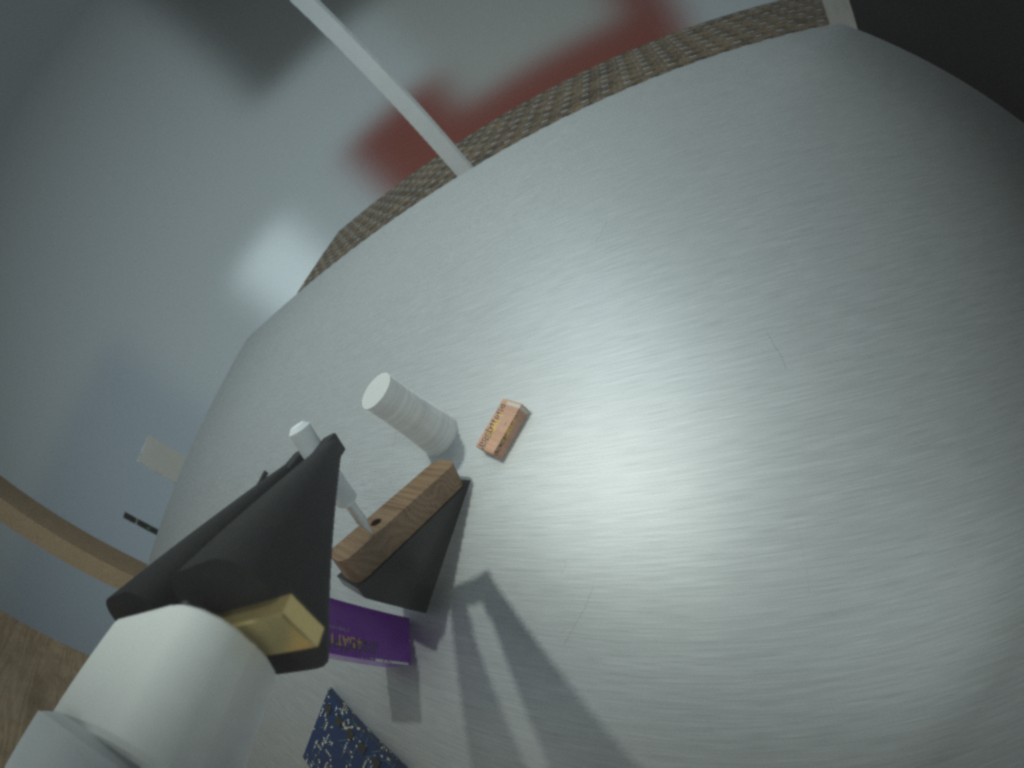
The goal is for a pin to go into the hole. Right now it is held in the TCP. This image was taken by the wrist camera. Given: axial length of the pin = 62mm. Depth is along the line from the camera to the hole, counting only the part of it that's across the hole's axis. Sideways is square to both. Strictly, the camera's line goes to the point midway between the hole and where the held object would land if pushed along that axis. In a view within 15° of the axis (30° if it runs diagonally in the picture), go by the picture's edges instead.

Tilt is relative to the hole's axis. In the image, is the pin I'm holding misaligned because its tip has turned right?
Yes

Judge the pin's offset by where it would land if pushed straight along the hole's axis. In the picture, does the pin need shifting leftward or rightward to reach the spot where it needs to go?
It needs shifting rightward.

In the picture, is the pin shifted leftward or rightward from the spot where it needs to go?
It's shifted leftward.

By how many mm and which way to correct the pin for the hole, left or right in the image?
5.0 mm right

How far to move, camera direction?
10.2 mm away from the camera.
